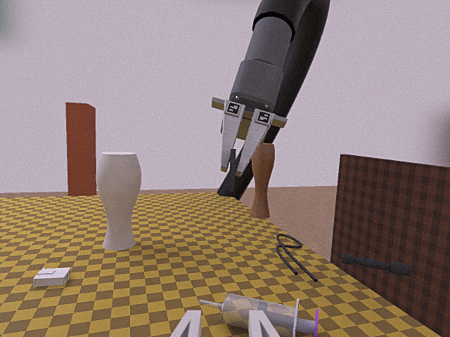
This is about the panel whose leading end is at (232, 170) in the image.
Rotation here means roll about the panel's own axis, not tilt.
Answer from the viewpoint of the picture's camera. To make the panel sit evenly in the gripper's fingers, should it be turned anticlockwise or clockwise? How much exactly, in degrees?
Clockwise, 14°

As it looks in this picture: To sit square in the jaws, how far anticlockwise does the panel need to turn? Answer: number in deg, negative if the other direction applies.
-14

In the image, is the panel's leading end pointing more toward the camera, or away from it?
Toward
